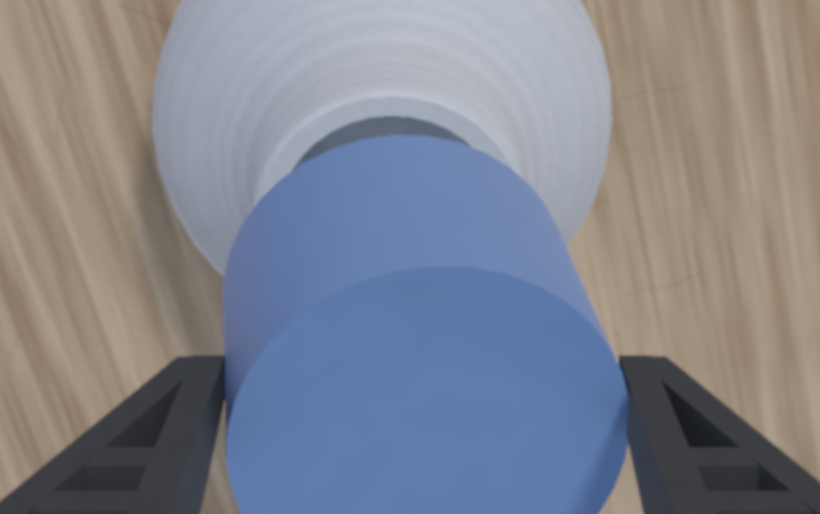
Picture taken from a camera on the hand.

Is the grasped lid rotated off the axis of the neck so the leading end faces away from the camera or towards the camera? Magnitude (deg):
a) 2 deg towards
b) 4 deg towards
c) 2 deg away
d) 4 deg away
b
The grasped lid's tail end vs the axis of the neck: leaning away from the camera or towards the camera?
Away
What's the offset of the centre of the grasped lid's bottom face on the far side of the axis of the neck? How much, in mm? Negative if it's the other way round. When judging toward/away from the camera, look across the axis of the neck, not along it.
-1
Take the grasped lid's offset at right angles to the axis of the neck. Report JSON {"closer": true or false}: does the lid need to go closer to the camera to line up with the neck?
{"closer": false}
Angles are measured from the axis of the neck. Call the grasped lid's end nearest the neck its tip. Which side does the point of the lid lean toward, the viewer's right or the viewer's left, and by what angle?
The viewer's left, 4°
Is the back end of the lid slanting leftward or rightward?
It slants rightward.
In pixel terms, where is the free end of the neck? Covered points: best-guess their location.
(391, 223)
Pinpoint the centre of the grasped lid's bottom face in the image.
(396, 293)
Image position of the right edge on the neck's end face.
(522, 212)
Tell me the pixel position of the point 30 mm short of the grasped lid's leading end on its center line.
(430, 442)
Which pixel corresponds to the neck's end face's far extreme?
(400, 340)
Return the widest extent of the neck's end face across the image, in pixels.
264 px
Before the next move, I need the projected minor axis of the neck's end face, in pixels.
243 px
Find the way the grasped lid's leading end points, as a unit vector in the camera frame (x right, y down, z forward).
[-0.12, -0.45, 0.88]
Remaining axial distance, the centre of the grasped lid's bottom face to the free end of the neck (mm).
24 mm
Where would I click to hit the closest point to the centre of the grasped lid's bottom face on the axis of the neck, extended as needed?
(397, 302)
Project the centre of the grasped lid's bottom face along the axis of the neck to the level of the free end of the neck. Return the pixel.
(390, 214)
